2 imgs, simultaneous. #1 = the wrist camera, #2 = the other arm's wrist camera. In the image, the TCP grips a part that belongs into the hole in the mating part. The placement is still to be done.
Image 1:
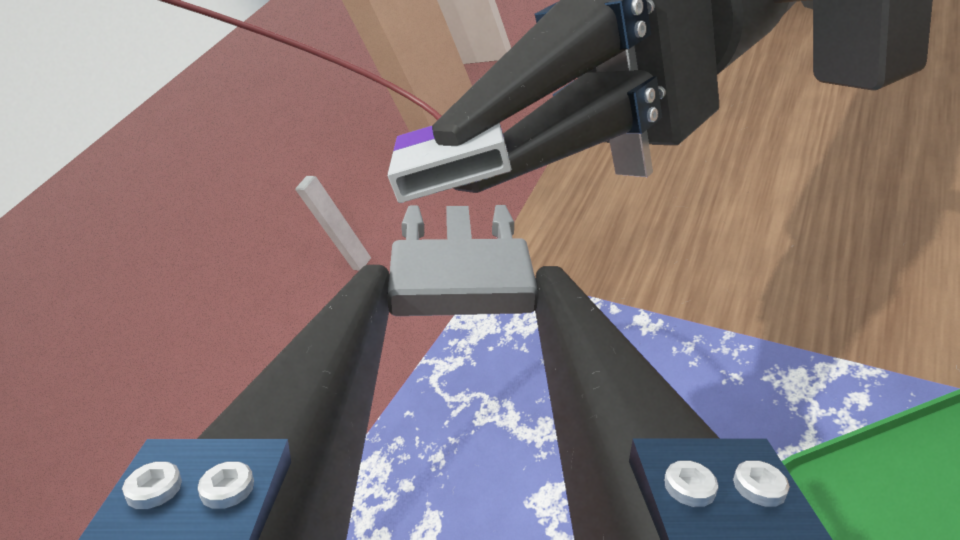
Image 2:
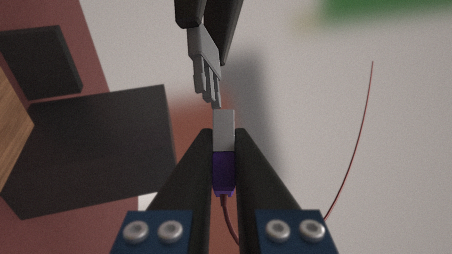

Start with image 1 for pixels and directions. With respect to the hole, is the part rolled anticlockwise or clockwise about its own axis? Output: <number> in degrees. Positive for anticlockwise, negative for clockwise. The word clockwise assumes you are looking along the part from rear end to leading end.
-17
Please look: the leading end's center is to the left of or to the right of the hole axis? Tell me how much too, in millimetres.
Right, 2 mm
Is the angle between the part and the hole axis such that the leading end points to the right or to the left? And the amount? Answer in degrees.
Left, 1°
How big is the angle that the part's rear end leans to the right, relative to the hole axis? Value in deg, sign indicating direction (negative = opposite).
1
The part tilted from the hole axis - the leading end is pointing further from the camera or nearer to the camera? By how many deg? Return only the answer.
Nearer, 5°
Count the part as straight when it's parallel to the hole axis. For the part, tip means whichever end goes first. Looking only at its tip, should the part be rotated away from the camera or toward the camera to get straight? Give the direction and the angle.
Away from the camera, 5°
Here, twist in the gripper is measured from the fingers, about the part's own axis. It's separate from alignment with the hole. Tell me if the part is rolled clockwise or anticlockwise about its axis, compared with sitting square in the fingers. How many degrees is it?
0°
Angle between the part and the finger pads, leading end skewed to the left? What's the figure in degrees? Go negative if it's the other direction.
3
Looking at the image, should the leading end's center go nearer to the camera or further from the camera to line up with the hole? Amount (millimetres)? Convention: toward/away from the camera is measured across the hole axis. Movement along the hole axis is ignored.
Nearer, 8 mm
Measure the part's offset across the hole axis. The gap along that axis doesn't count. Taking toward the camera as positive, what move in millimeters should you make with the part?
8 mm
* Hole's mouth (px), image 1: (449, 173)
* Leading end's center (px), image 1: (457, 213)
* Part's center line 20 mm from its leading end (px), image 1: (459, 249)
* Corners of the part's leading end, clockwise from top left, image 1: (407, 205), (506, 204), (505, 220), (408, 221)
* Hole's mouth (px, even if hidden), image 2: (223, 121)
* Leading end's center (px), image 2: (209, 100)
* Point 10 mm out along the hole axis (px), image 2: (223, 105)
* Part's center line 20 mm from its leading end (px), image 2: (206, 69)
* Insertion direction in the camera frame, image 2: [0.01, 0.95, -0.32]
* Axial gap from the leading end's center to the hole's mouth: 13 mm
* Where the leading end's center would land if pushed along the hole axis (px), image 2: (208, 122)
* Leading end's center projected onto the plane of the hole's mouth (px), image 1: (456, 195)
